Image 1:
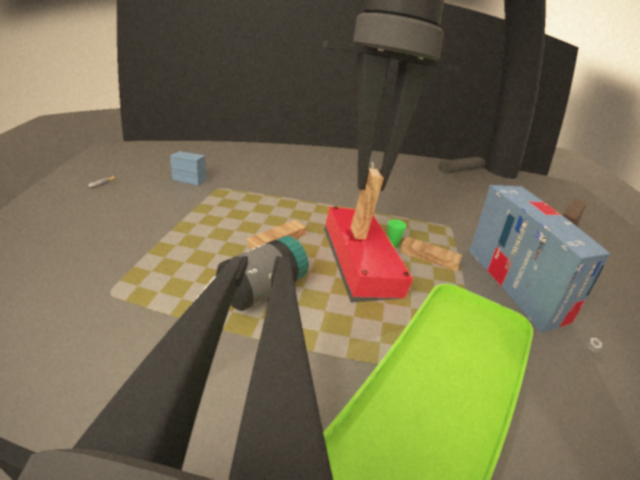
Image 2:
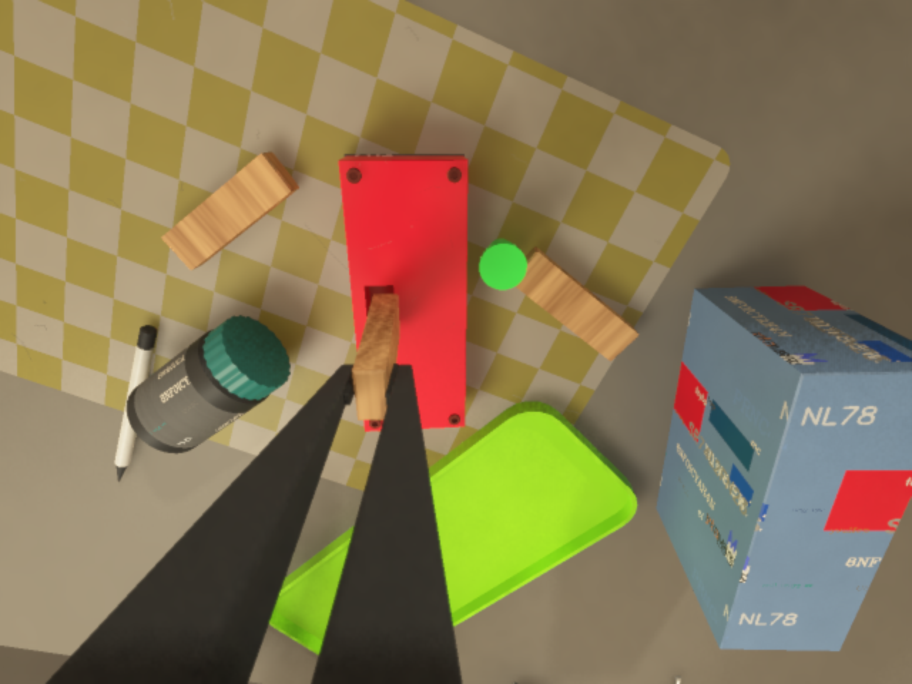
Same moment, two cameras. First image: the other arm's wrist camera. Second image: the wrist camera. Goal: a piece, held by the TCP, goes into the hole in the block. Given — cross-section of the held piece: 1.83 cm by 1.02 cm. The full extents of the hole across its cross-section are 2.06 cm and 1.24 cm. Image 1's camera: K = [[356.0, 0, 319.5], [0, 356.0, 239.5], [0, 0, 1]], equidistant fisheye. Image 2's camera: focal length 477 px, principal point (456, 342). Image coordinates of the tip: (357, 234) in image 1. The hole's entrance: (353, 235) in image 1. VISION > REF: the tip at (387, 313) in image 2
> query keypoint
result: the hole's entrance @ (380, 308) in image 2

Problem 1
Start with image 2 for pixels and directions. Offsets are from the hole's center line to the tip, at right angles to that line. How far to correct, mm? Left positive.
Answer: 3.2 mm

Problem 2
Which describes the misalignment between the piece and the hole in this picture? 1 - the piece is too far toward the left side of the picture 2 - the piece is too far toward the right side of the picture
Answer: 2

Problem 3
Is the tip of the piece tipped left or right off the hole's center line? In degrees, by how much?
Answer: right, 1 degree

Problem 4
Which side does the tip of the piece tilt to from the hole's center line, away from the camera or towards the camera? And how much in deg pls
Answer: towards, 2 degrees
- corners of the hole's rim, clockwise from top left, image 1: (345, 229), (357, 230), (362, 242), (350, 240)
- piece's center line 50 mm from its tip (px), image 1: (370, 187)
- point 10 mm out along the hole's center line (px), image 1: (356, 226)
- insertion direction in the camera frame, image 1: [-0.21, 0.84, 0.50]
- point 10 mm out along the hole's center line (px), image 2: (378, 316)
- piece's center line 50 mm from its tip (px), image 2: (375, 373)
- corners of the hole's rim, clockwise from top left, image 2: (363, 285), (393, 285), (396, 329), (367, 330)
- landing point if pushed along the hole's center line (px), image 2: (387, 311)
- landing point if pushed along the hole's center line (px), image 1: (357, 236)
